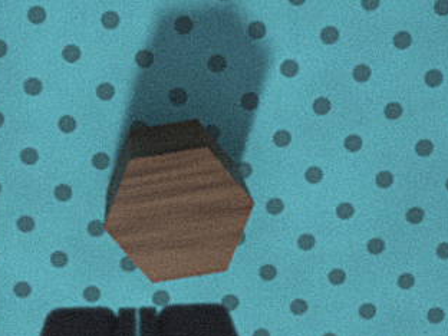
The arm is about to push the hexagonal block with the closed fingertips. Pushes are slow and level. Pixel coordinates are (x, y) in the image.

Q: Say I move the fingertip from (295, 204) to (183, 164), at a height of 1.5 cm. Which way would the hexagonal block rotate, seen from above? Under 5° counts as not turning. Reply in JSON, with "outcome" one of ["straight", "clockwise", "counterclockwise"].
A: {"outcome": "counterclockwise"}
